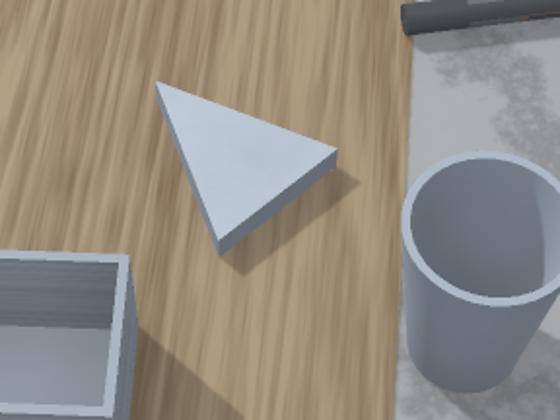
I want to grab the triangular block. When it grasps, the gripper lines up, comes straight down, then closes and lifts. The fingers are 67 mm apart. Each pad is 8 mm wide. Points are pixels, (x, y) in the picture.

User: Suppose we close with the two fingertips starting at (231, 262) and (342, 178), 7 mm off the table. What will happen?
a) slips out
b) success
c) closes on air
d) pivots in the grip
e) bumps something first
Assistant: c
